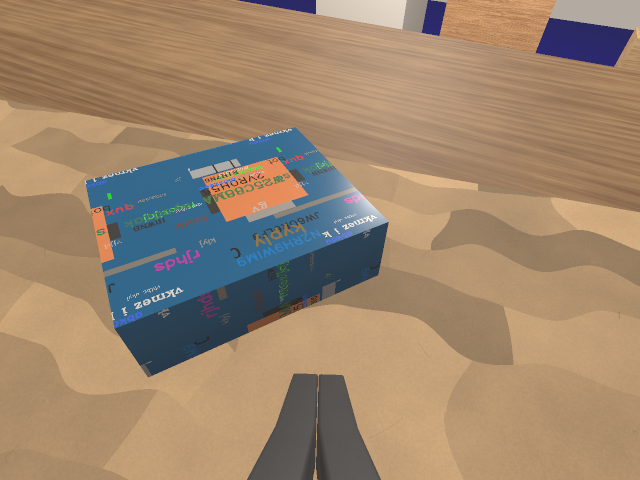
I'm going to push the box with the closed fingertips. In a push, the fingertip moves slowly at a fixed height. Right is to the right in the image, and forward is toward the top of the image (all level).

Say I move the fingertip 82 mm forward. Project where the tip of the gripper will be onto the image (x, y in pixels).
(318, 216)

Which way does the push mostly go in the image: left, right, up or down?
up

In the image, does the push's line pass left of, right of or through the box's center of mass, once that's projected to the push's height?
Right of it

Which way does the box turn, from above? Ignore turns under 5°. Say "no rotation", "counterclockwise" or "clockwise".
counterclockwise

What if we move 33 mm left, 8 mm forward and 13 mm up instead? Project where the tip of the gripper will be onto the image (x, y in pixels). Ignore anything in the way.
(207, 347)

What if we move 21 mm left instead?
(250, 391)

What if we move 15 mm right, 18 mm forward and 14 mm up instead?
(364, 318)

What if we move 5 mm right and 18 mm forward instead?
(332, 341)
